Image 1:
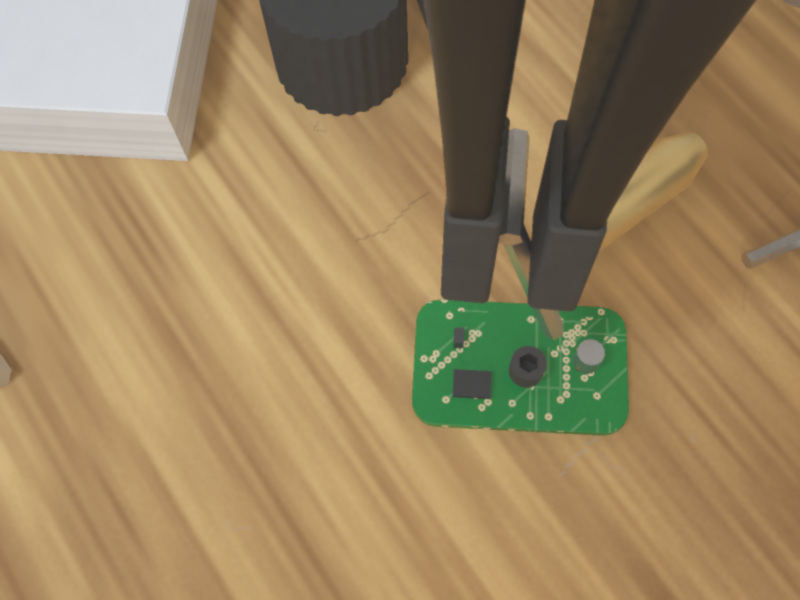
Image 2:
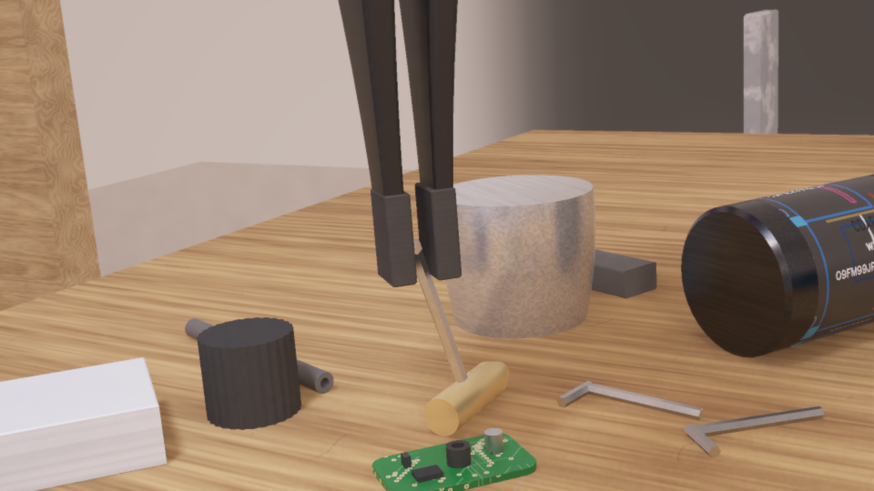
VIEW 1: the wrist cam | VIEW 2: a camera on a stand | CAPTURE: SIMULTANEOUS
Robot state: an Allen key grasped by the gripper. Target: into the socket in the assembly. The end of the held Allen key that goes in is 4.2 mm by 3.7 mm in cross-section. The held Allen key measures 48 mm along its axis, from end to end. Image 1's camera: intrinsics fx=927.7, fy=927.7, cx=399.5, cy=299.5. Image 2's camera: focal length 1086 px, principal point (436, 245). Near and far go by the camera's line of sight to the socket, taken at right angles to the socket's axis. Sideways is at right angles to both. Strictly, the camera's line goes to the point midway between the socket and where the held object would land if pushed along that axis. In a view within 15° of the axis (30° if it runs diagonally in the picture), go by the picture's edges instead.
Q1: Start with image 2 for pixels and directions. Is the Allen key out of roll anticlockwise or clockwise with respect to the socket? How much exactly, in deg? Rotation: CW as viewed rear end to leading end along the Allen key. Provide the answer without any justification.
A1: 3° clockwise
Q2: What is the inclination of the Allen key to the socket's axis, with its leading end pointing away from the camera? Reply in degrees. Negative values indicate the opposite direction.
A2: 5
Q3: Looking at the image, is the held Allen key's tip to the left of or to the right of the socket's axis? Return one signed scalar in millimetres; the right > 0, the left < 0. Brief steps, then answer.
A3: Leading end at (461, 379), socket at (457, 445)
Gap along the axis ≈ 21.5 mm
Pushed straight in, it lands at (466, 443)
Its miss has a component of 8.3 px to the right
Scale that way ≈ 3.2 px/mm
Offset = 8.3 / 3.2 = 2.6 mm
Final answer: 2.6
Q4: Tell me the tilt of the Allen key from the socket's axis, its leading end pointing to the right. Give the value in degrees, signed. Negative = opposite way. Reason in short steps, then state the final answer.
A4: Leading end at (461, 379)
30 mm back along its center line: (430, 294)
If it were straight, that would be at (455, 286)
The difference has a component of 25.3 px to the left
At about 3.32 px/mm, that's 25.3 / 3.32 = 7.6 mm
Its rear end leans asin(7.6 / 30) = 15° that way, so its leading end points to the right
Final answer: 15
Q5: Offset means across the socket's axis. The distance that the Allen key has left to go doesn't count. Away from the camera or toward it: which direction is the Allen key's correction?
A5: Toward the camera.
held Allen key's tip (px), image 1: (554, 330)
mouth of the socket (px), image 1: (528, 362)
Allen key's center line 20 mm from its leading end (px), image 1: (537, 291)
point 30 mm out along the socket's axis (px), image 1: (545, 313)
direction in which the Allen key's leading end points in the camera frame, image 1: [0.29, 0.37, 0.88]
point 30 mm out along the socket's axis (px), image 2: (451, 354)
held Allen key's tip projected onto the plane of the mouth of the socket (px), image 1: (541, 364)
